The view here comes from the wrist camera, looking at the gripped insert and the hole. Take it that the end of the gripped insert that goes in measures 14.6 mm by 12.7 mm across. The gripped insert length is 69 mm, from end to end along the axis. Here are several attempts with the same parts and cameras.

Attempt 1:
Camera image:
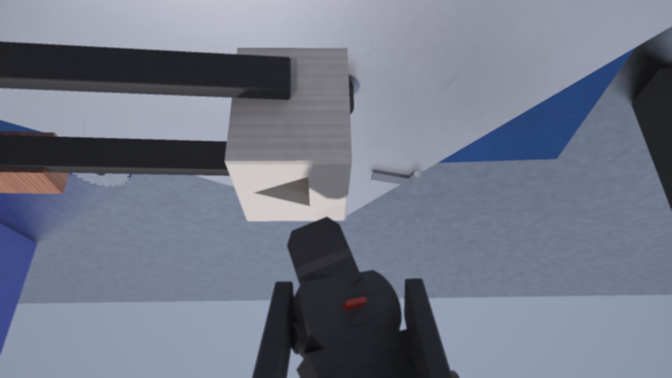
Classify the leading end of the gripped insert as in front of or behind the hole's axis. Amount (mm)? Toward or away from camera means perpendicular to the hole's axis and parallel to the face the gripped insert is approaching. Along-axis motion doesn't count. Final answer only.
Behind, 1 mm
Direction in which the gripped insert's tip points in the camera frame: [-0.33, -0.77, 0.55]

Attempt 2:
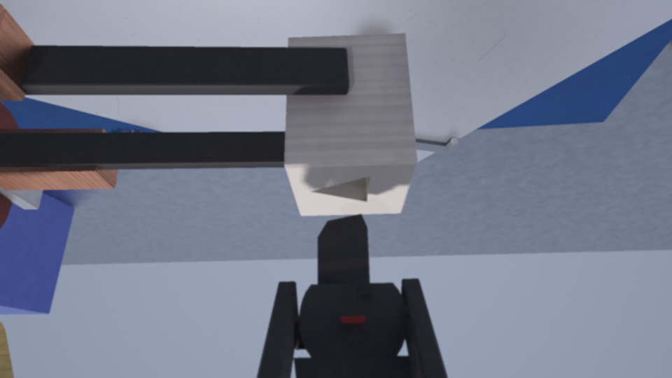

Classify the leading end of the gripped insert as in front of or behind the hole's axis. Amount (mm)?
0 mm
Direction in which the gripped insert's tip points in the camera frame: [-0.02, -0.93, 0.38]

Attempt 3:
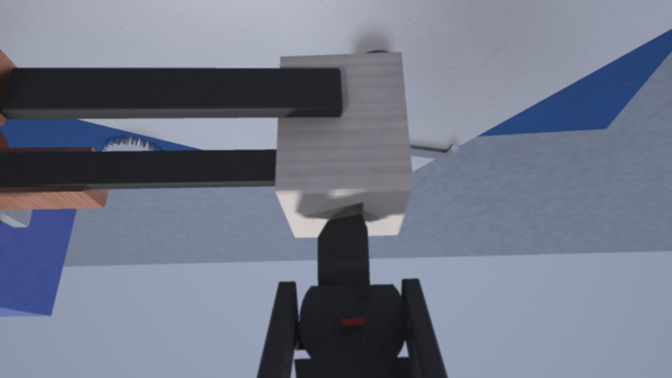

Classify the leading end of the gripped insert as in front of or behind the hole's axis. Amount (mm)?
Behind, 1 mm
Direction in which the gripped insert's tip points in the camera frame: [-0.02, -0.94, 0.34]

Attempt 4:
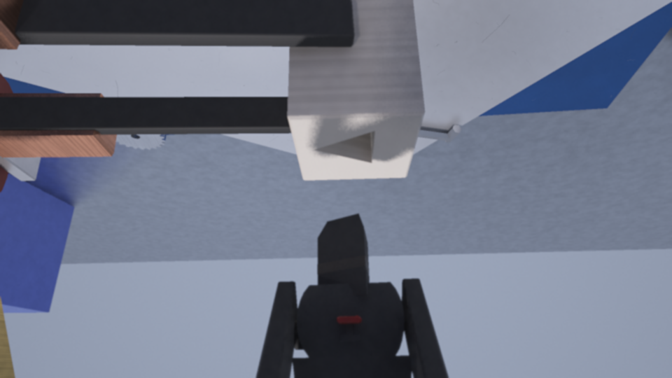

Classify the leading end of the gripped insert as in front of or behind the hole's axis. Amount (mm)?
Behind, 7 mm
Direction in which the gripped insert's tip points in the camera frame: [-0.02, -0.93, 0.38]
